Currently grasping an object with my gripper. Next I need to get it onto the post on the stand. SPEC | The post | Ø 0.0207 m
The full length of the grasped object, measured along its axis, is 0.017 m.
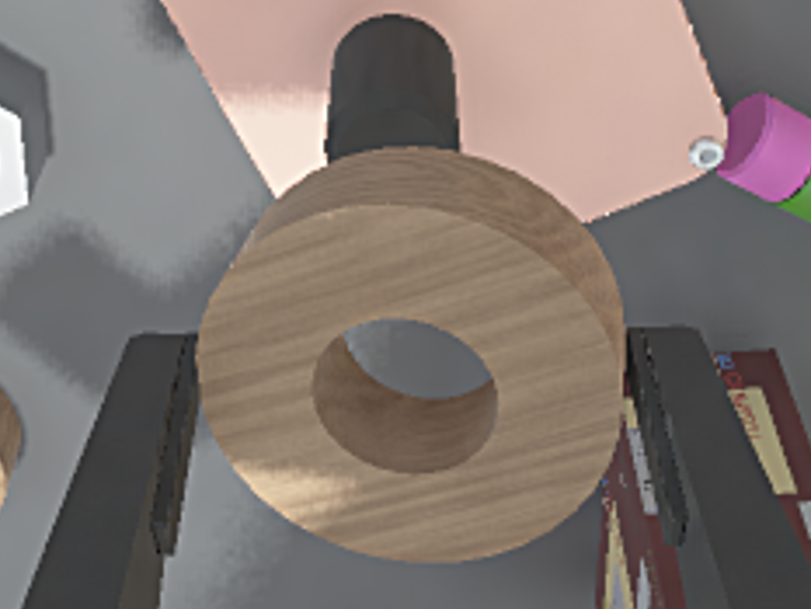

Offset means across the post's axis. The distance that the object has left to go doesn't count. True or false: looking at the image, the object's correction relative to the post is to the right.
False

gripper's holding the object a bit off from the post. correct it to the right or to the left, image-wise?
to the left

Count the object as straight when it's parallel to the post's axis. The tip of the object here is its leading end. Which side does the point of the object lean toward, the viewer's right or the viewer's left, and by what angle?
The viewer's right, 9.6°

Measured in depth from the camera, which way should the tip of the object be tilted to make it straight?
Toward the camera
